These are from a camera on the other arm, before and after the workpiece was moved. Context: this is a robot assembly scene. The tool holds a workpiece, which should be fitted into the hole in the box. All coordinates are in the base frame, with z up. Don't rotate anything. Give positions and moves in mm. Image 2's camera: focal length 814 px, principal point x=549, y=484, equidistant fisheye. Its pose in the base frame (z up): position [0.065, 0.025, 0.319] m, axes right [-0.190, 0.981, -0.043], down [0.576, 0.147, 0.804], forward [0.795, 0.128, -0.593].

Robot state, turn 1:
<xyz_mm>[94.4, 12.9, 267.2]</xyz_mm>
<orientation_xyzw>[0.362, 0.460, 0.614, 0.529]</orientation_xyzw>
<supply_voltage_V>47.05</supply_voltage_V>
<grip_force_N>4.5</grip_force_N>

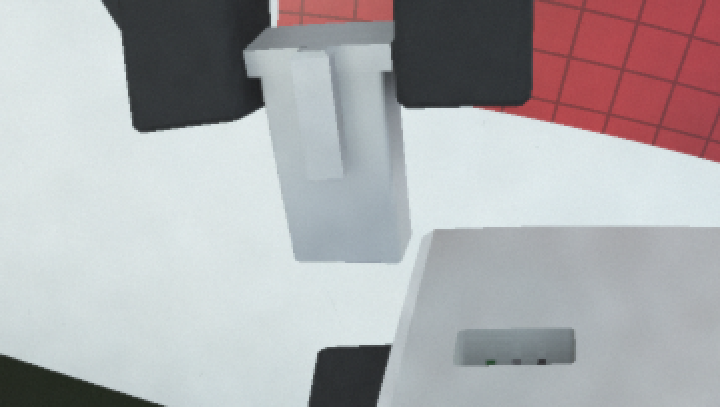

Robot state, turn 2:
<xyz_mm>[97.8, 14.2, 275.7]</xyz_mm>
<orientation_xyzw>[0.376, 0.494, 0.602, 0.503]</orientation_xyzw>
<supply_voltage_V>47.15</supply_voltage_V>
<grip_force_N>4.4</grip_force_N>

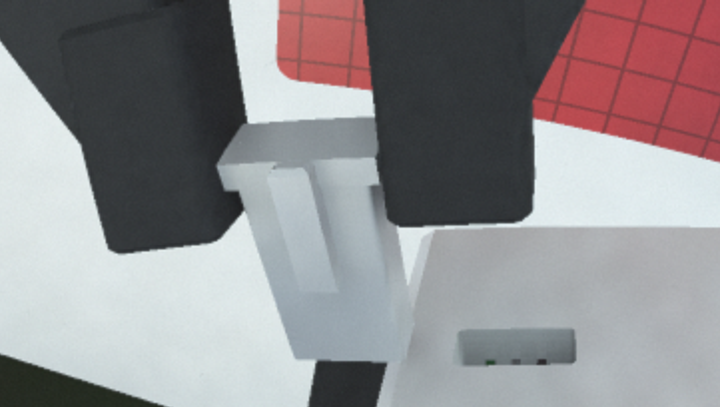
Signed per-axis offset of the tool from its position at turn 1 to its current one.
[3.4, 1.3, 8.5]
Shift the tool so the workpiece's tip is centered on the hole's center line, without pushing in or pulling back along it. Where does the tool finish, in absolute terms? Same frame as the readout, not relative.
[95.2, 26.4, 275.1]
